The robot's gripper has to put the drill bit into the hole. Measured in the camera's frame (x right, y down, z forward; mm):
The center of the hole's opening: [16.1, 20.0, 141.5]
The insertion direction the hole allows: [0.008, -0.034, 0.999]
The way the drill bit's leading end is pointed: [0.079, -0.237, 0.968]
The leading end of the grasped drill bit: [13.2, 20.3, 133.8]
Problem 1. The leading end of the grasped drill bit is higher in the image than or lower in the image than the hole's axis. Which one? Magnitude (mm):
0.1 mm lower

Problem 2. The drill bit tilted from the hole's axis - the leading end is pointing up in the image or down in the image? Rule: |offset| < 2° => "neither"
up

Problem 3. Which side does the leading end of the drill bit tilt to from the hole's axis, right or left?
right

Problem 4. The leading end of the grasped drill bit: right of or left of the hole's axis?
left
